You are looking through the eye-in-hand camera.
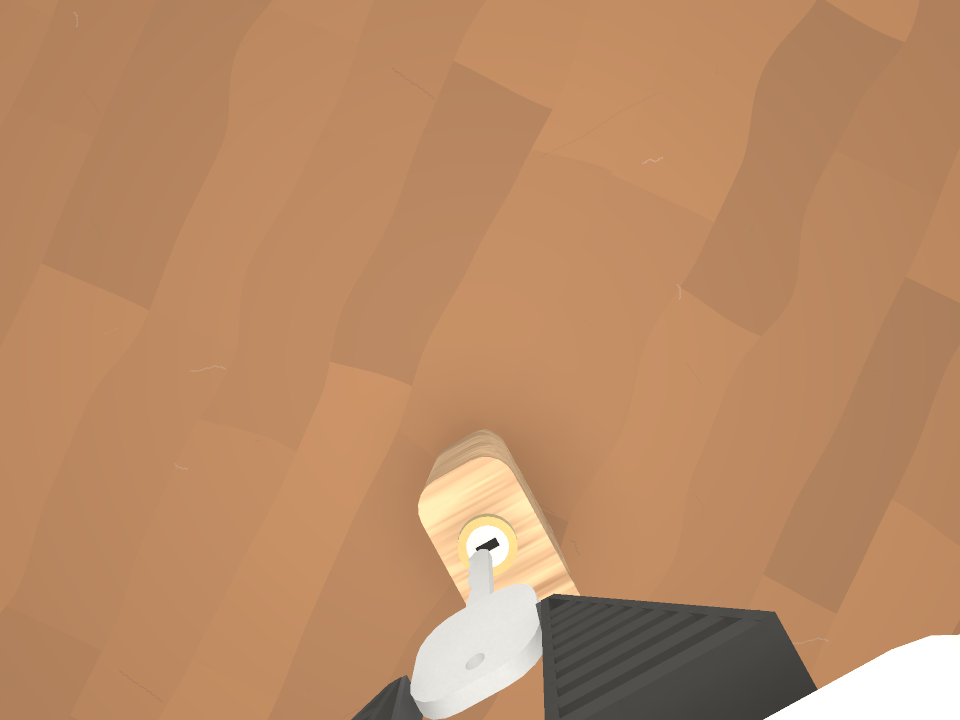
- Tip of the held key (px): [479, 554]
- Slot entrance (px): [487, 546]
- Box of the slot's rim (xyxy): [475, 537, 499, 556]
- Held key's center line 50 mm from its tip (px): [479, 657]
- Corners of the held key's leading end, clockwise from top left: [474, 552], [480, 549], [484, 556], [478, 559]
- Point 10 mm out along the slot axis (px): [488, 560]
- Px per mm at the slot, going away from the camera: 3.4
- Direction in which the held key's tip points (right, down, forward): [0.00, 0.00, 1.00]
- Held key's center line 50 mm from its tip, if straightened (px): [479, 657]
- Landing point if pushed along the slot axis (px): [479, 551]

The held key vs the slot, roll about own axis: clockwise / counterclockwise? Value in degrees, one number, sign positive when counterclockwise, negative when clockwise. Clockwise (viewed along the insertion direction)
0

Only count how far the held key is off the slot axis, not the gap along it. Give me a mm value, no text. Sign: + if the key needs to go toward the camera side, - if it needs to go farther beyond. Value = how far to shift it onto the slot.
1

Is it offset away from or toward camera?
Away
